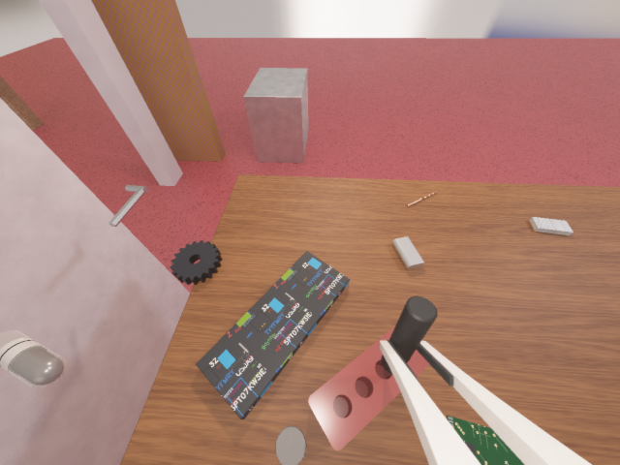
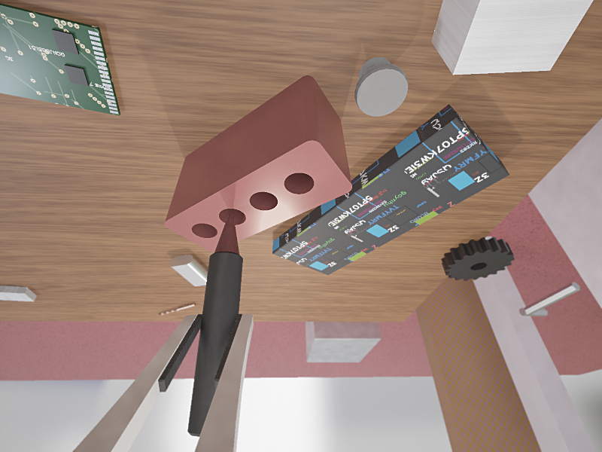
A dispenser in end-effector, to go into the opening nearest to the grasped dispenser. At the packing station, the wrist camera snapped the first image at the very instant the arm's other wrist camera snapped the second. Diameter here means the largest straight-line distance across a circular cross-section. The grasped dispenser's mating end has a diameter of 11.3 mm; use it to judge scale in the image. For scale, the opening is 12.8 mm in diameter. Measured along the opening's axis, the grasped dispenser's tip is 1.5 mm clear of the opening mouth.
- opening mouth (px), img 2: (232, 217)
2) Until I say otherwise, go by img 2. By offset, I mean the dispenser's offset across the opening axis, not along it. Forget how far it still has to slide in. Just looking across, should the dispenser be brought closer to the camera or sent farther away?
farther away
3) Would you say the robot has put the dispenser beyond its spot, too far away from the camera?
No
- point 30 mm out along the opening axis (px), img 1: (395, 361)
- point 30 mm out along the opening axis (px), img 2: (224, 273)
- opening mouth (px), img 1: (384, 369)
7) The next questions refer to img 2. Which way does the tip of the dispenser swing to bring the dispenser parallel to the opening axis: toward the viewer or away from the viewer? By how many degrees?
12° away
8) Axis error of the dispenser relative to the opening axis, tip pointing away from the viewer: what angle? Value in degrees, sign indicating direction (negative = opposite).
-12
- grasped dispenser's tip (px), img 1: (385, 375)
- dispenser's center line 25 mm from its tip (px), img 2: (225, 266)
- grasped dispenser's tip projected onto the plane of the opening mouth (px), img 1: (384, 375)
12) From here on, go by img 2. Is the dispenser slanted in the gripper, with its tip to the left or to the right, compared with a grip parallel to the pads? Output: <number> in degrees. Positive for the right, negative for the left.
0
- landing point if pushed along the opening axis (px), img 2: (231, 212)
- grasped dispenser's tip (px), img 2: (231, 214)
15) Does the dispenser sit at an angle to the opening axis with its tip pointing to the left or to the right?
left
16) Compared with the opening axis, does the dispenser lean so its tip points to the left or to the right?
left
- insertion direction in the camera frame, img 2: [-0.02, -0.80, 0.60]
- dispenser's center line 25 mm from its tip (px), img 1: (393, 360)
